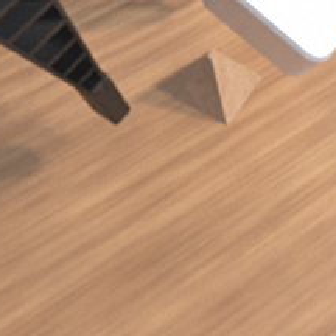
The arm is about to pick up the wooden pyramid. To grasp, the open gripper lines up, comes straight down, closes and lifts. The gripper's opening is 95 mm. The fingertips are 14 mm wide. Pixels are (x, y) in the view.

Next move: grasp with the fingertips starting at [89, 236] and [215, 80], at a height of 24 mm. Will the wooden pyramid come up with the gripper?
No.
